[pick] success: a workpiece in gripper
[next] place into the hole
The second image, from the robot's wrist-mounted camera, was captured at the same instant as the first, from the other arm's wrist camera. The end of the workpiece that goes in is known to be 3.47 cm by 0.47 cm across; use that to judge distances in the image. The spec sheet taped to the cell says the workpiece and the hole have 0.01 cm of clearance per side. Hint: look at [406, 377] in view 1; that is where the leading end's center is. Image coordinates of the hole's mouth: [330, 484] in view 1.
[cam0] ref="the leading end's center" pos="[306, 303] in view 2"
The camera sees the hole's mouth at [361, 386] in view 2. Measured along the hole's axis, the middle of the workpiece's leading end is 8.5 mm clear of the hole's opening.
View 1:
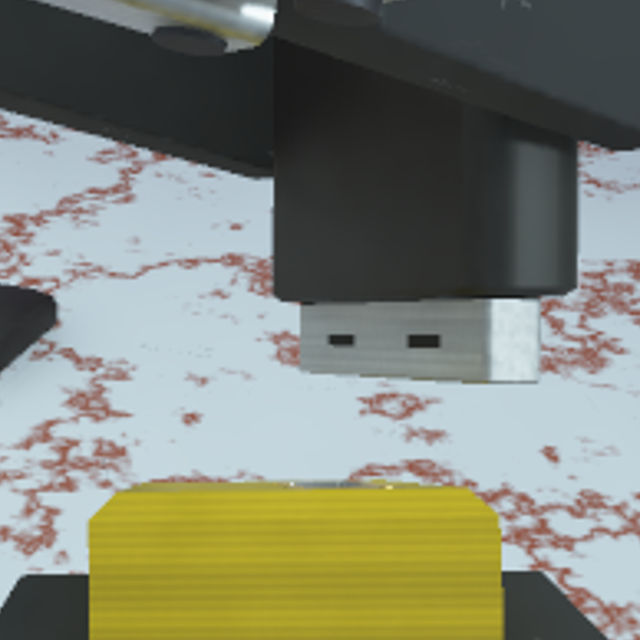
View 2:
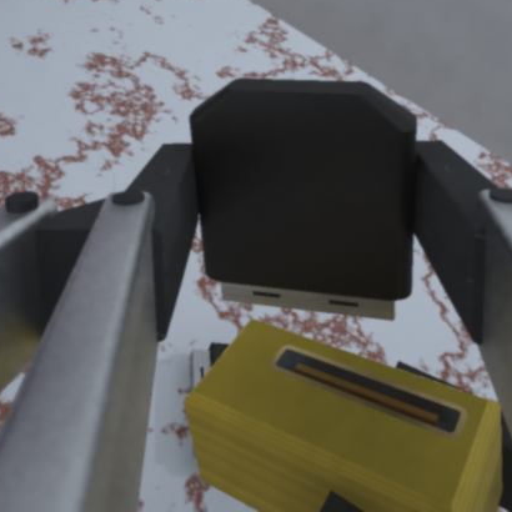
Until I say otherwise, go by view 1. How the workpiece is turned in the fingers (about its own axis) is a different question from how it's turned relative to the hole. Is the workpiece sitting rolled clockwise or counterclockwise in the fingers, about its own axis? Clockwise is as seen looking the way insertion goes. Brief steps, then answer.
Across its leading end, its midline runs from [379, 378] to [432, 377]
Square in the fingers, that would run from [382, 378] to [429, 377]
So it's rolled about 11° clockwise
So: Clockwise
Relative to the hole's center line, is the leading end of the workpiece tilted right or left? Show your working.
Leading end at [406, 377]
20 mm back along its center line: [408, 134]
If it were straight, that would be at [400, 137]
The difference has a component of 7.8 px right
At about 12.39 px/mm, that's 7.8 / 12.39 = 0.6 mm
Its rear end leans asin(0.6 / 20) = 2° that way, so its leading end points left
So: Left
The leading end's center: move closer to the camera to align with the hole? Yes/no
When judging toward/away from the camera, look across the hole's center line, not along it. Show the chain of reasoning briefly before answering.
View 1: leading end at [406, 377], hole at [330, 484]
View 2: leading end at [306, 303], hole at [361, 386]
Let g be the gap along the axis, d the offset away from view 1's camera, and s the offset to the right in view 1
s ≈ 6.0 mm
In view 1 it looks 8.7 mm out along the axis: 1.0 g + 0.01 d = 8.7
In view 2 it looks -9.1 mm across the axis (right is positive): -0.83 d + 0.55 s = -9.1
Solving: g = 8.6 mm, d = 14.9 mm
So: Yes
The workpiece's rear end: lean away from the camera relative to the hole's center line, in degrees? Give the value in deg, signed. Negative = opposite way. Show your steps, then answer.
Leading end at [406, 377]
20 mm back along its center line: [408, 134]
If it were straight, that would be at [400, 137]
The difference has a component of 3.3 px closer to the camera
At about 2.25 px/mm, that's 3.3 / 2.25 = 1.5 mm
Its rear end leans asin(1.5 / 20) = 4° that way, so its leading end points farther from the camera
So: -4
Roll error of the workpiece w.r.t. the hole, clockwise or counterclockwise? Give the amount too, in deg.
20 degrees counterclockwise
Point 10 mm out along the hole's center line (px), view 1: [327, 350]
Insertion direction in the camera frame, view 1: [0.01, 1.00, -0.06]
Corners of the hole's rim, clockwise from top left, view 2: [286, 348], [462, 411], [453, 434], [274, 365]
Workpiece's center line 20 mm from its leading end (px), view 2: [303, 218]
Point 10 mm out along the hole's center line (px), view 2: [357, 343]
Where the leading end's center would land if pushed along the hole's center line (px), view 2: [311, 336]
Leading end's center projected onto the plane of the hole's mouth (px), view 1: [408, 481]
